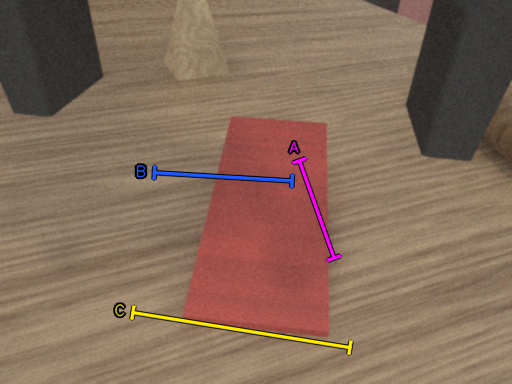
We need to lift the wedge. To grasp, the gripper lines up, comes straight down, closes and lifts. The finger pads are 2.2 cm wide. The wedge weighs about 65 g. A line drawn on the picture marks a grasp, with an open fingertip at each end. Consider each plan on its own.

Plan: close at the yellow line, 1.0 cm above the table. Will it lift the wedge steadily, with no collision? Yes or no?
No

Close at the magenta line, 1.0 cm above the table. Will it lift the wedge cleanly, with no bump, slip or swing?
No
